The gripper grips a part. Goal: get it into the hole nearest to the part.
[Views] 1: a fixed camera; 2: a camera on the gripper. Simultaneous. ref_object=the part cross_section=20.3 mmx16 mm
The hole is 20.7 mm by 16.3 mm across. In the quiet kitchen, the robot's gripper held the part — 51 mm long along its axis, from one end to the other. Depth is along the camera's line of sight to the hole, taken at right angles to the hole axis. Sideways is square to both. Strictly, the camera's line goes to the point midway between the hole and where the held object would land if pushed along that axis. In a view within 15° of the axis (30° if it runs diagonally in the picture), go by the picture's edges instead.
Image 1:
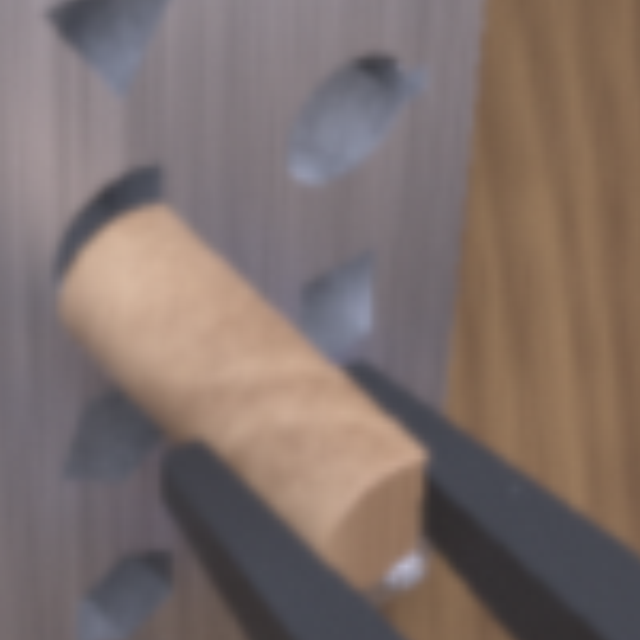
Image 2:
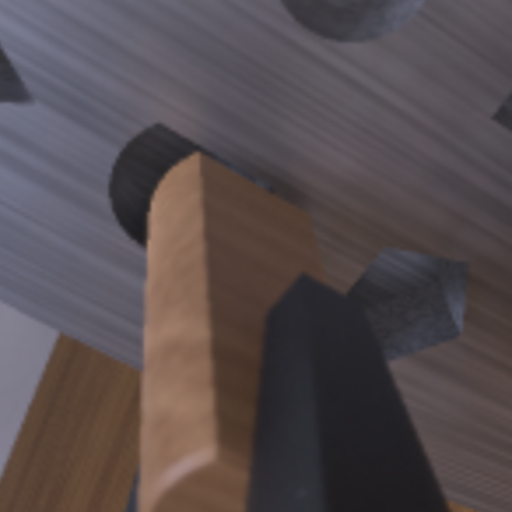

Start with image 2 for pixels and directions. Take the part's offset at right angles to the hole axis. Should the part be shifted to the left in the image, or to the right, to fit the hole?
It should be shifted to the left.
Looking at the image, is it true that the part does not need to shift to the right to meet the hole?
Yes
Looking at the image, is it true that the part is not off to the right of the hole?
No
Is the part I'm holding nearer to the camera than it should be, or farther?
It's farther than it should be.
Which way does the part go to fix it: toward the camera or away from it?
Toward the camera, 4 mm.
